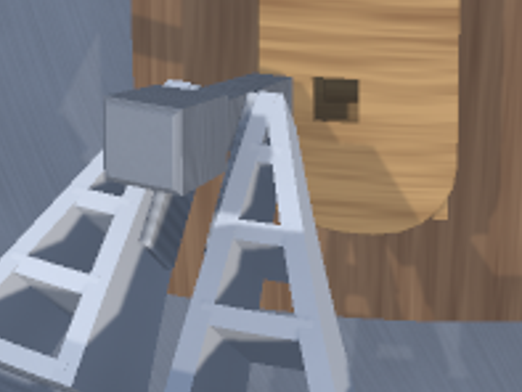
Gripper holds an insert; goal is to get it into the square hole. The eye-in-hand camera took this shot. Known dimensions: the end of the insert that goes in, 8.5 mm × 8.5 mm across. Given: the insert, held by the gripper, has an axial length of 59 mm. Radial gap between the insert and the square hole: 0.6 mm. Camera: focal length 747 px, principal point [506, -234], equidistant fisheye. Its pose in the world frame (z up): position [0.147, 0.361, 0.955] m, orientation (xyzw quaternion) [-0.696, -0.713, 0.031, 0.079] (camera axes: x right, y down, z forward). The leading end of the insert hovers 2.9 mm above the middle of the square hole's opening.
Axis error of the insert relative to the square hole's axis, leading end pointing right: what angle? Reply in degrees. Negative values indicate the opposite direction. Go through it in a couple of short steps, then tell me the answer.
Leading end at [273, 94]
50 mm back along its center line: [167, 136]
If it were straight, that would be at [194, 186]
The difference has a component of 23.8 px left
At about 6.61 px/mm, that's 23.8 / 6.61 = 3.6 mm
Its back end leans asin(3.6 / 50) = 4° that way, so its leading end points right
Answer: 4
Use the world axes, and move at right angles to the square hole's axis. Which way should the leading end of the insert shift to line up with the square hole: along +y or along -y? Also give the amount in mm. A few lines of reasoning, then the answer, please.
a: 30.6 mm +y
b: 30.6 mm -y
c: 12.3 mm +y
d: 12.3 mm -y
Move right ≈ 12.3 mm, along [-0.02, 1.00, 0.00]
Move toward the bottom of the picture ≈ 1.3 mm, along [1.00, 0.02, 0.00]
y: 12.3 × 1.0 + 1.3 × 0.02 = 12.3 mm
Answer: c
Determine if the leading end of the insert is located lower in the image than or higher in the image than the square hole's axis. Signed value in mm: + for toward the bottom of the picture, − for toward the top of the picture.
-1.3
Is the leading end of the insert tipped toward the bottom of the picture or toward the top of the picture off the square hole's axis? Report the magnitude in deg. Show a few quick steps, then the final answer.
Leading end at [273, 94]
50 mm back along its center line: [167, 136]
If it were straight, that would be at [194, 186]
The difference has a component of 45.9 px toward the top of the picture
At about 6.44 px/mm, that's 45.9 / 6.44 = 7.1 mm
Its back end leans asin(7.1 / 50) = 8° that way, so its leading end points toward the bottom of the picture
Answer: 8° down
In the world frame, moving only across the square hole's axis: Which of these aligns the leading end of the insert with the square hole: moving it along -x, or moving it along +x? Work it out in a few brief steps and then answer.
Move right ≈ 12.3 mm, along [-0.02, 1.00, 0.00]
Move toward the bottom of the picture ≈ 1.3 mm, along [1.00, 0.02, 0.00]
x: 12.3 × -0.02 + 1.3 × 1.0 = 1.1 mm
Answer: +x
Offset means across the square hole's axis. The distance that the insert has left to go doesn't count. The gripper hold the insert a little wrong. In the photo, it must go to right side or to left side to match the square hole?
Right side
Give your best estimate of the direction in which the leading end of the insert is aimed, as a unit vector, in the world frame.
[0.14, 0.07, -0.99]
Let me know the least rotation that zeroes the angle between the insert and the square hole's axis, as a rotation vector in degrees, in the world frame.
[-4, 8, 0]
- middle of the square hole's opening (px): [335, 100]
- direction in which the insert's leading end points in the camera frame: [0.00, 0.29, 0.96]
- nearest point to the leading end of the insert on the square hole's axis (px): [333, 104]
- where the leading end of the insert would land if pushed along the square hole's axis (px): [276, 91]
